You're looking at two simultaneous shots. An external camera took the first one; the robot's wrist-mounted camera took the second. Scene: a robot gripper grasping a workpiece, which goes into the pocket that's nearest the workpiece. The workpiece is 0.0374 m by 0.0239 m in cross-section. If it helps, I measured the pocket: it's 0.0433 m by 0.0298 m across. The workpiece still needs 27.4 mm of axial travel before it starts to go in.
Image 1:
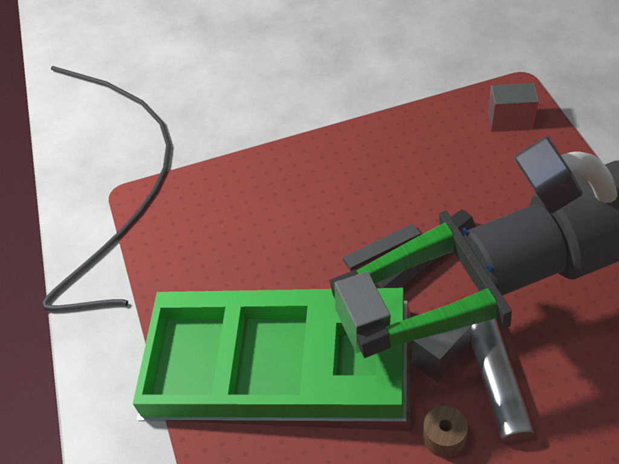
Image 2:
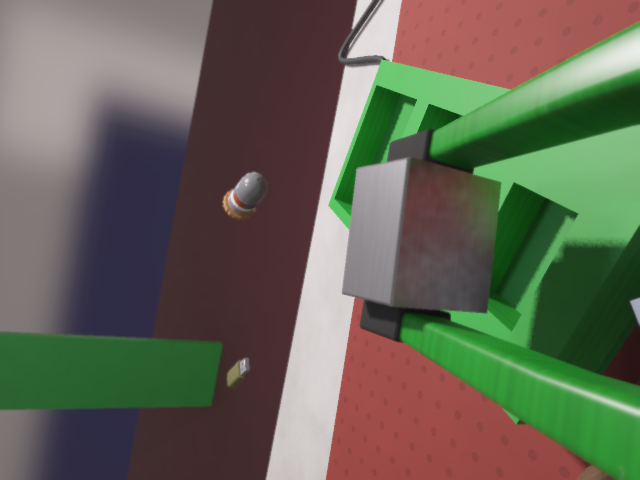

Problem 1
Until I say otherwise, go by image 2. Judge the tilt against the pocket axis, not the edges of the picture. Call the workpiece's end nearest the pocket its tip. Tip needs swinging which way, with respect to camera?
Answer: Toward the camera.
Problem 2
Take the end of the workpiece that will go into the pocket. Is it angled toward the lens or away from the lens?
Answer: Away from the lens
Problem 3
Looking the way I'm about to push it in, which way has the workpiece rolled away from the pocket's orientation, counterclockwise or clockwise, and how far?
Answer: Counterclockwise, 25°.
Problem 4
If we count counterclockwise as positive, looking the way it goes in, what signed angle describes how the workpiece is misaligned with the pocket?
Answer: 25°
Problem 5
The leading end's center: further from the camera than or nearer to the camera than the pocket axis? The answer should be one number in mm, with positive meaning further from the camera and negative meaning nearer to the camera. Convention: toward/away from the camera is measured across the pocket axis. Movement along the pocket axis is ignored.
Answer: -7
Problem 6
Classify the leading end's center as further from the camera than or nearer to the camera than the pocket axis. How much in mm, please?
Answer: 7 mm nearer
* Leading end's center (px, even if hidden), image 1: x=361, y=325
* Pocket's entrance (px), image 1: x=355, y=348
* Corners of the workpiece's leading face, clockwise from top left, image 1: x=336, y=310, x=366, y=300, x=387, y=341, x=356, y=352
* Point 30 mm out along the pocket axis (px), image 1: x=351, y=325
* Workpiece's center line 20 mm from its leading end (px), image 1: x=362, y=310
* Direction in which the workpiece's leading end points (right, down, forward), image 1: [0.04, 0.61, 0.79]
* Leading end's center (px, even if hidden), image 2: x=464, y=246
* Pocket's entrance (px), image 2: x=512, y=254
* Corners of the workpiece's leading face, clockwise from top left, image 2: x=444, y=190, x=501, y=184, x=487, y=311, x=431, y=300
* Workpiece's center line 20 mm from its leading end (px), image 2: x=413, y=237
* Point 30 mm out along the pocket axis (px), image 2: x=443, y=238
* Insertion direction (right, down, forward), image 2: [0.90, 0.18, 0.40]
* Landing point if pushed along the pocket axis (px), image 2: x=528, y=260
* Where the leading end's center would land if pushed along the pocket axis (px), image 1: x=365, y=346
